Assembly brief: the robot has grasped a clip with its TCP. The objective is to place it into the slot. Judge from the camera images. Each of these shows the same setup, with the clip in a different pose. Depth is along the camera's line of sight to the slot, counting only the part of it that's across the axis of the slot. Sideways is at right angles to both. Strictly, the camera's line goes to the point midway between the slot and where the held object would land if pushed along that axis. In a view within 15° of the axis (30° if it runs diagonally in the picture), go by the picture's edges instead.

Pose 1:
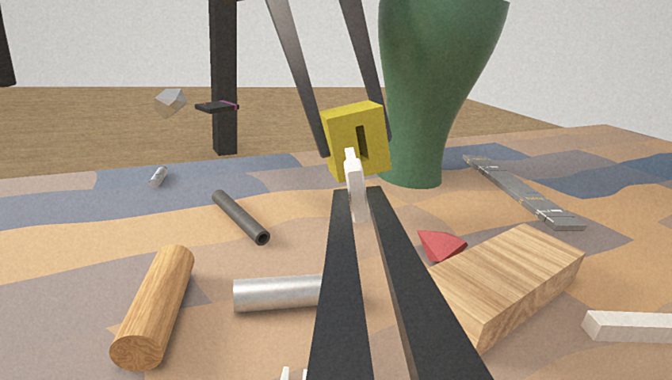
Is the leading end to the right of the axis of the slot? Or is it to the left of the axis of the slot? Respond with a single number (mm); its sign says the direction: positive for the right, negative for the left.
-14.0

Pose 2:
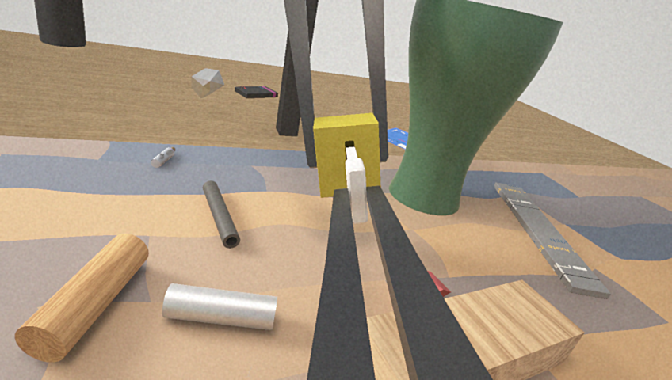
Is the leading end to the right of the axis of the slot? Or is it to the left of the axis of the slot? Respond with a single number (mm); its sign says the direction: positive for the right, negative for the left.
0.0

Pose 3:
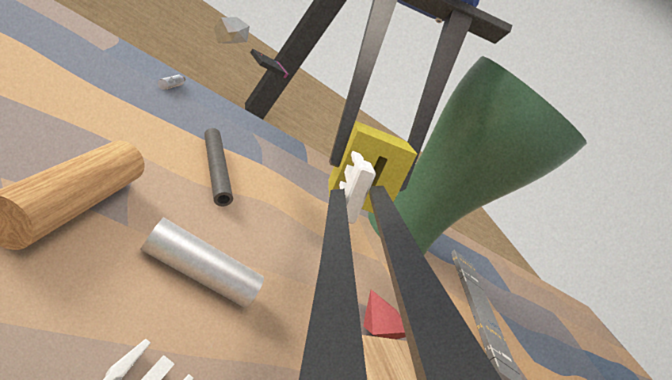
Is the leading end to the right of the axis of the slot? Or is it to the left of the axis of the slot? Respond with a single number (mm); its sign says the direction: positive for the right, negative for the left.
-11.9

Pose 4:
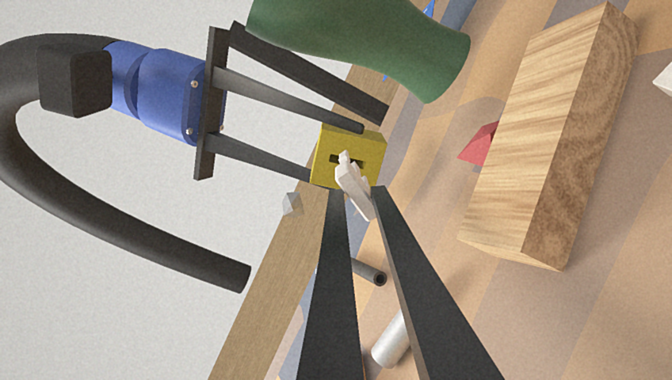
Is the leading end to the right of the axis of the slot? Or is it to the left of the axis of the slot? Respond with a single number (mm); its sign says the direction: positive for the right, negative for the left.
+2.8

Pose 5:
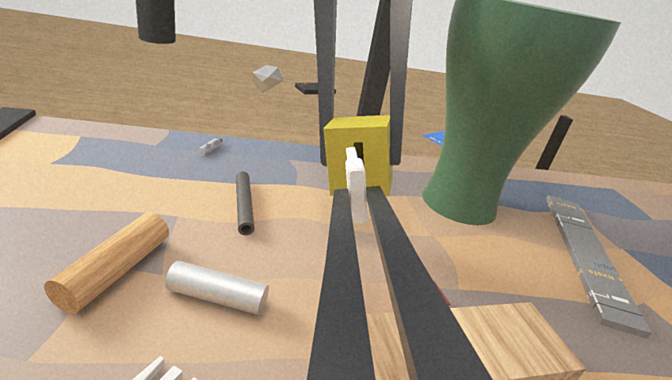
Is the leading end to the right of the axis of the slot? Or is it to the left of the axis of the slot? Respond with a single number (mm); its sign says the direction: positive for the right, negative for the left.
-2.7
